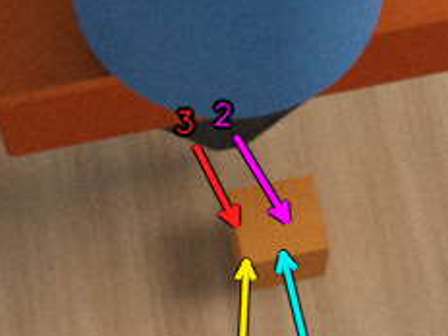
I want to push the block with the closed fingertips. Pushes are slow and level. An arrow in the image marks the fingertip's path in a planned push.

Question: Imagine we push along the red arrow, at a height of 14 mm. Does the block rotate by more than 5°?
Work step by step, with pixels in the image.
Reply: The push goes from (196, 147) to (235, 223).
In the image, it goes mostly down.
The center of mass is at (277, 234).
The push's line passes left of the center of mass.
Pushing down, left of the center of mass, turns it counterclockwise.
Answer: Yes.
